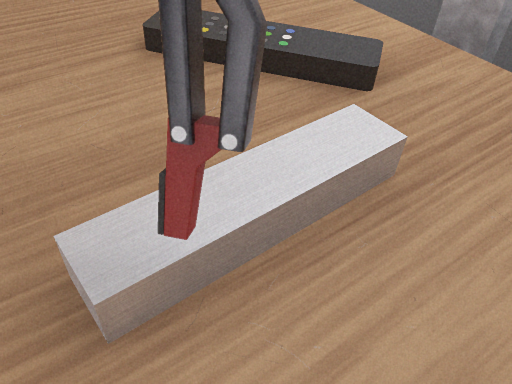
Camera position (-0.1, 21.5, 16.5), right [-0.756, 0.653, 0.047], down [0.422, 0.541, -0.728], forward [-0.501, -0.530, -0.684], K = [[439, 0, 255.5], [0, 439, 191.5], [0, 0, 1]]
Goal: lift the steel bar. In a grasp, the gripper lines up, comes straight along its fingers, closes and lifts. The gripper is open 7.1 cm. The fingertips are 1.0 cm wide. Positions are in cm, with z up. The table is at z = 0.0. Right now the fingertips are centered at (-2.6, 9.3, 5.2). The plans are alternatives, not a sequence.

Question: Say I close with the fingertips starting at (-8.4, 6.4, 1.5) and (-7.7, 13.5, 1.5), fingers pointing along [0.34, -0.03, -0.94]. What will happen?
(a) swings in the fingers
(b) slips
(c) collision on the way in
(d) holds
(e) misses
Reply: a

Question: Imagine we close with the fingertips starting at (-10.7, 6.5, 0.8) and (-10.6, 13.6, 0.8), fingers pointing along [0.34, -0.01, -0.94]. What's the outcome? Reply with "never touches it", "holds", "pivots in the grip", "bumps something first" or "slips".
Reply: holds
